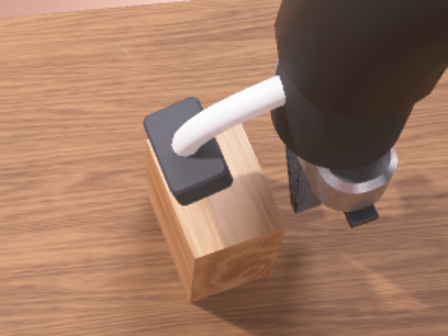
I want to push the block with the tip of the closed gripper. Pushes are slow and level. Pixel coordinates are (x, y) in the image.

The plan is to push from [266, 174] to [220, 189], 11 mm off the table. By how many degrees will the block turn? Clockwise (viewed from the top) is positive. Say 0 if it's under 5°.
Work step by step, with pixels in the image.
In the image, it goes mostly left.
The center of mass is at [211, 209]. Projected to the push's height, it's at [209, 227].
The push's line passes above the center of mass.
Pushing left, above the center of mass, turns it counterclockwise.
Answer: -6
